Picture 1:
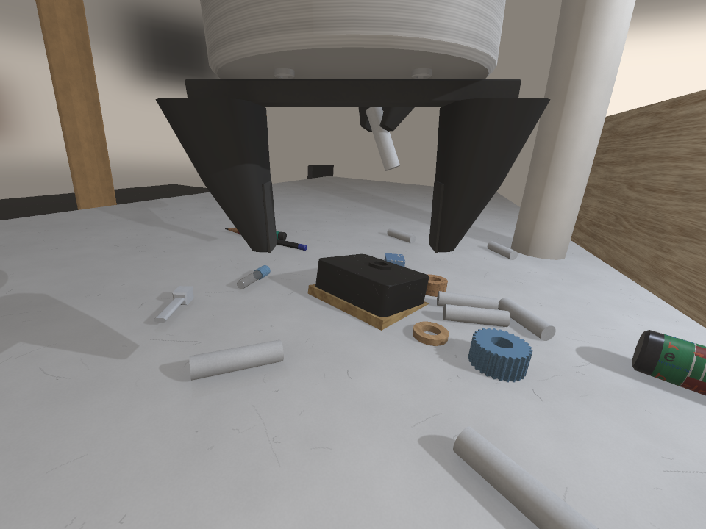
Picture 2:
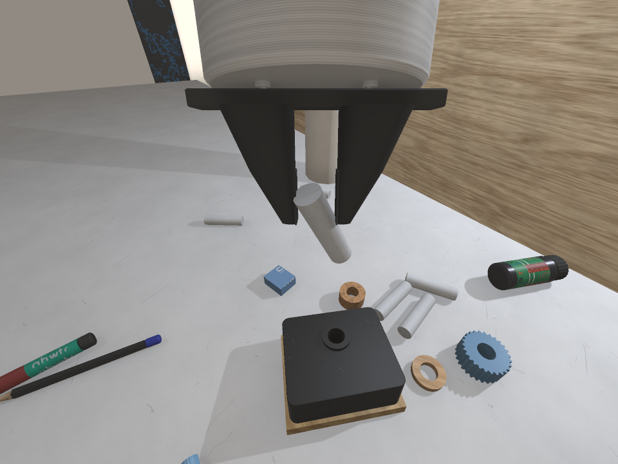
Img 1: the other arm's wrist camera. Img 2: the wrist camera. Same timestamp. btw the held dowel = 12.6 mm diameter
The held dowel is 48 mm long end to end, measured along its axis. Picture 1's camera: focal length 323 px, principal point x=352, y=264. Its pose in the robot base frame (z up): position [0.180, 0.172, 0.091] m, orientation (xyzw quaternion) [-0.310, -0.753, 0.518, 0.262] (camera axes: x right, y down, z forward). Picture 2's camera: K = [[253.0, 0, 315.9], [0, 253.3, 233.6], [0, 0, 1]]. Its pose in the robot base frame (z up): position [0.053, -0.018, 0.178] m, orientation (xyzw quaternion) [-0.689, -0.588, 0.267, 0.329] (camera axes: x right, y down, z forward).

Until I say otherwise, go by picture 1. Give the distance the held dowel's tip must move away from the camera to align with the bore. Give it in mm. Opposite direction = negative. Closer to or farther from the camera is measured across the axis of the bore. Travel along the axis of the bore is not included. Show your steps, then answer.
Picture 1: tip at x=392, y=168, bore at x=380, y=263
Picture 2: tip at x=340, y=253, bore at x=336, y=335
Let g be the gap along the axis, d the offset away from picture 1's camera, and s the offset to the right in picture 1
s ≈ -3.7 mm
In picture 1 it looks 77.1 mm out along the axis: 0.97 g + 0.23 d = 77.1
In picture 2 it looks -0.8 mm across the axis (right is positive): -0.79 d + 0.62 s = -0.8
Solving: g = 79.9 mm, d = -1.9 mm
So: +1.9
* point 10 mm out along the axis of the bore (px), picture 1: x=382, y=252
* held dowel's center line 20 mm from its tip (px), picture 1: x=384, y=143
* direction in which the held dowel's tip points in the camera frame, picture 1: [0.33, 0.93, 0.16]
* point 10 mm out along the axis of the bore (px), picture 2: x=336, y=327
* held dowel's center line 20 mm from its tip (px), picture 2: x=328, y=232
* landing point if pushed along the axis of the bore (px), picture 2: x=334, y=340
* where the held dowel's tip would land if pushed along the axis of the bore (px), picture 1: x=376, y=263
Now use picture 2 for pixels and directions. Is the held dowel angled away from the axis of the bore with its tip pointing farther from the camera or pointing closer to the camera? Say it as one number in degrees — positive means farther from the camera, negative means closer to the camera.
+22
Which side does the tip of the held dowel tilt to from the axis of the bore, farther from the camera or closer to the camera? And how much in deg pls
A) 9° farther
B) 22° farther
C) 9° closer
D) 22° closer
B
